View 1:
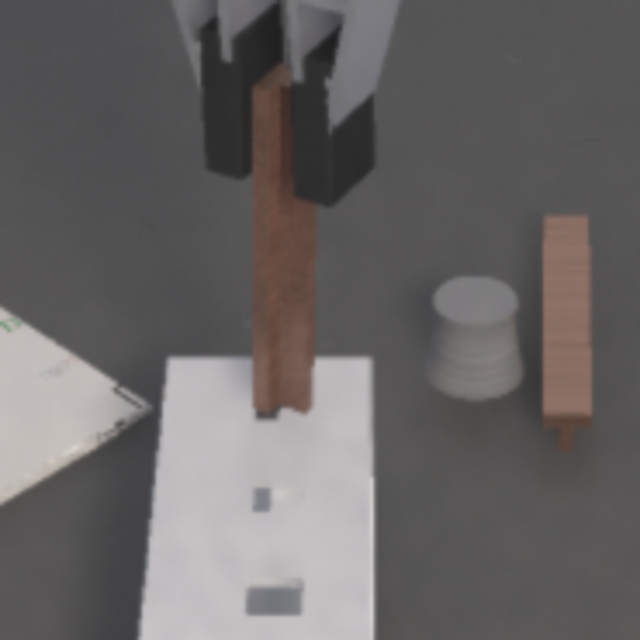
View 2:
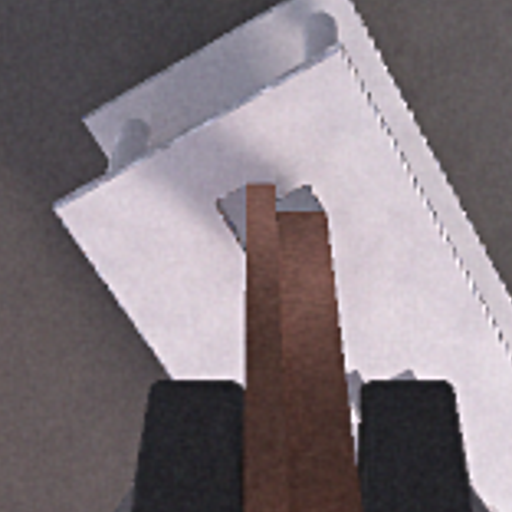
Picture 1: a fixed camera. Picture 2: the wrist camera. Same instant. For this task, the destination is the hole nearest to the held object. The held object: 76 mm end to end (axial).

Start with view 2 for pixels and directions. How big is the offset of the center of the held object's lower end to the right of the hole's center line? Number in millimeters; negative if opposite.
+1.3
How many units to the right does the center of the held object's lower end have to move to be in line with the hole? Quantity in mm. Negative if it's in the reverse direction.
-1.3
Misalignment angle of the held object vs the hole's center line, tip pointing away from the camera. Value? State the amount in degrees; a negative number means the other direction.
+1
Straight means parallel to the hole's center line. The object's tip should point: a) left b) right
b
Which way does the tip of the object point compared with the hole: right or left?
Left
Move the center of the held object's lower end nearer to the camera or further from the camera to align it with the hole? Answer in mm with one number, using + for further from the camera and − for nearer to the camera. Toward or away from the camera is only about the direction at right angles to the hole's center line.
-0.2
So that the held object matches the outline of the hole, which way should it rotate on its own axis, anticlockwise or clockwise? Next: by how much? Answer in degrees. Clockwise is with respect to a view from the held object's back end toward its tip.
anticlockwise, 30 degrees
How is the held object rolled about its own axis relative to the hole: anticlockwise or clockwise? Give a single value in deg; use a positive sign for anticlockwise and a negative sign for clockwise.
-30
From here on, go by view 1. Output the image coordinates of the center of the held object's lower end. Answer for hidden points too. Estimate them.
[287, 403]
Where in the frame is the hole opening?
[282, 401]
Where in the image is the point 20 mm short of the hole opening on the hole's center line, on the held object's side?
[279, 322]
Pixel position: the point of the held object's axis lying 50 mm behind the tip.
[289, 197]
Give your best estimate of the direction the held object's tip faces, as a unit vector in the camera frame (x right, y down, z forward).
[0.04, 0.84, 0.54]
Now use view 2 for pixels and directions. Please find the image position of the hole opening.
[276, 219]
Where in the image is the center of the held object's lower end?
[286, 221]
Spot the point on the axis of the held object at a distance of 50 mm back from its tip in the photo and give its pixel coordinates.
[297, 417]
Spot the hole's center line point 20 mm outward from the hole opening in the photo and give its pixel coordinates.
[274, 288]
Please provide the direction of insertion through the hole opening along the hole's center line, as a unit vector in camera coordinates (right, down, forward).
[0.00, -0.54, 0.84]
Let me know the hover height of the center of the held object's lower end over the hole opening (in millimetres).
0.3 mm
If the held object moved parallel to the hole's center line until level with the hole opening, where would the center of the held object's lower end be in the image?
[286, 220]
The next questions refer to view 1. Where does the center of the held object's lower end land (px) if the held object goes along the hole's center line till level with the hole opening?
[287, 404]
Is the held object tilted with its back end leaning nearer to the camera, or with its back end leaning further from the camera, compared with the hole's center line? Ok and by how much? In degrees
0 degrees
